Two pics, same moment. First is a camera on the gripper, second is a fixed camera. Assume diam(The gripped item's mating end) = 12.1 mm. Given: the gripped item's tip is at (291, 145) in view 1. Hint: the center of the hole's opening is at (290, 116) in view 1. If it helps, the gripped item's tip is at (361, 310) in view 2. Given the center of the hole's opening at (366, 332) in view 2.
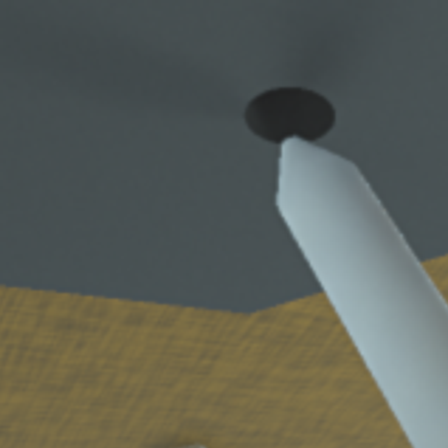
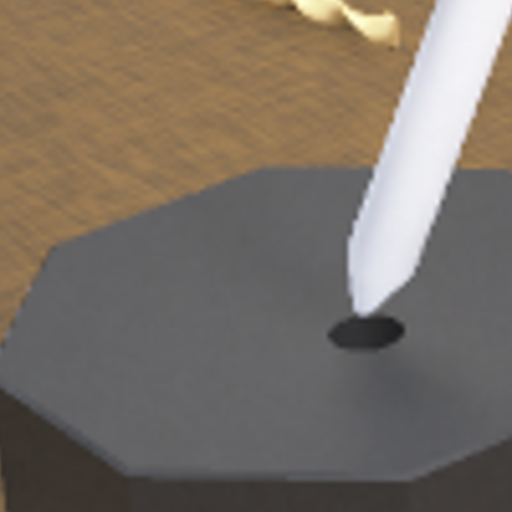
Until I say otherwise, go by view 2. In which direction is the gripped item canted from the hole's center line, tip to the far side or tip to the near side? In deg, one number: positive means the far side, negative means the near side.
7

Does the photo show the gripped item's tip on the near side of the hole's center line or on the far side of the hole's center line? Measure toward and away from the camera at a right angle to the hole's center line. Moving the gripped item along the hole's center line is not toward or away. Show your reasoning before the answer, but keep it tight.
View 2: tip at (361, 310), hole at (366, 332)
View 1: tip at (291, 145), hole at (290, 116)
Let g be the gap along the axis, d the offset away from view 2's camera, and s the offset to the right in view 2
s ≈ -0.5 mm
In view 2 it looks 3.8 mm out along the axis: 0.88 g + 0.47 d = 3.8
In view 1 it looks 4.3 mm out along the axis: 0.74 g - 0.52 d - 0.43 s = 4.3
Solving: g = 4.8 mm, d = -1.0 mm
So: Near side
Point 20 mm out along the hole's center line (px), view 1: (288, 222)
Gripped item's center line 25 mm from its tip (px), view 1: (359, 255)
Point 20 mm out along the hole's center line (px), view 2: (356, 228)
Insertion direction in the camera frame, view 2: [0.07, 0.81, 0.59]
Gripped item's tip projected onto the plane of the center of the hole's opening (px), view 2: (364, 335)
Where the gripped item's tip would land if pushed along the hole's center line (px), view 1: (292, 121)
